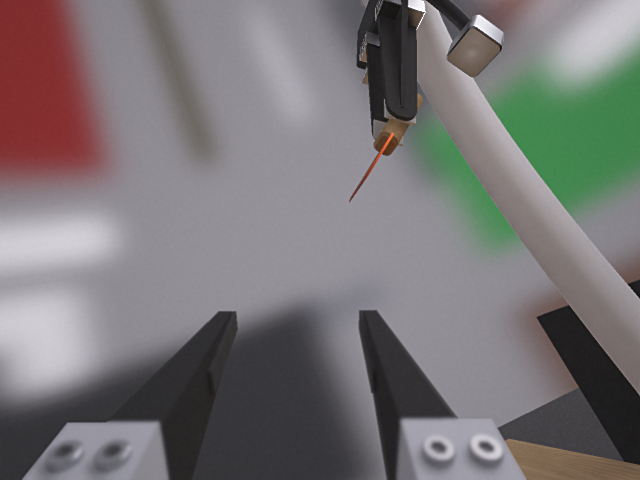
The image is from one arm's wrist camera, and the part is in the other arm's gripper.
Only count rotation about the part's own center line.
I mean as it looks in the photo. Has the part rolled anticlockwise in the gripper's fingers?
No
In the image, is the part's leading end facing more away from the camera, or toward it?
Toward
